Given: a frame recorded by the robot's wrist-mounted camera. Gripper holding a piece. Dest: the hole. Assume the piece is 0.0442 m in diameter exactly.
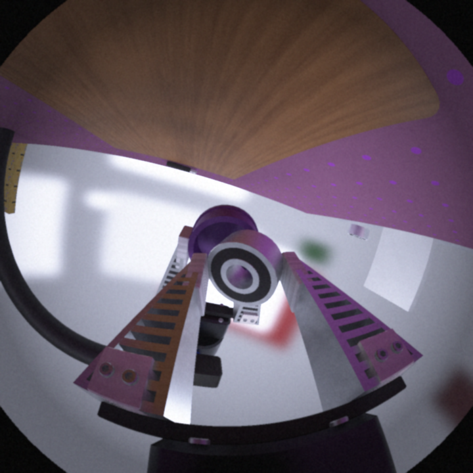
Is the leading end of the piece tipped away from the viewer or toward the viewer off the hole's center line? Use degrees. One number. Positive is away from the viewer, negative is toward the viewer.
2

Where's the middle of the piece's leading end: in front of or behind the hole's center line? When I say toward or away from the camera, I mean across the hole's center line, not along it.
behind

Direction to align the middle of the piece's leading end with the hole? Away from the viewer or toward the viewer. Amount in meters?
toward, 0.002 m

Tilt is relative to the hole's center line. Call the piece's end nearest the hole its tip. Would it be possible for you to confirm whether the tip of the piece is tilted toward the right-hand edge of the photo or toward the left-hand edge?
It is tilted toward the right-hand edge.

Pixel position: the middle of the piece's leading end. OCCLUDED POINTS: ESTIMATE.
x=250, y=261

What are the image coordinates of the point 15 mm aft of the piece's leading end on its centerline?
x=241, y=273

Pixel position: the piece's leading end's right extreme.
x=283, y=266

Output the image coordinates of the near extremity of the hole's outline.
x=221, y=222

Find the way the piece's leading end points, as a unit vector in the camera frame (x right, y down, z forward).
[0.40, -0.36, 0.84]

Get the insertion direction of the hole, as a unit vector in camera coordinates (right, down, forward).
[-0.04, -0.40, 0.92]

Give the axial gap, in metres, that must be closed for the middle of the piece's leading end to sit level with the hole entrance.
0.012 m

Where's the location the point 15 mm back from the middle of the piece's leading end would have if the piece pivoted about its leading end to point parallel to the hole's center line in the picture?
x=253, y=275

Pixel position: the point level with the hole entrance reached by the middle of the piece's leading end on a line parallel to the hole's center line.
x=248, y=252

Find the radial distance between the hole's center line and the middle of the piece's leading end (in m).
0.017 m
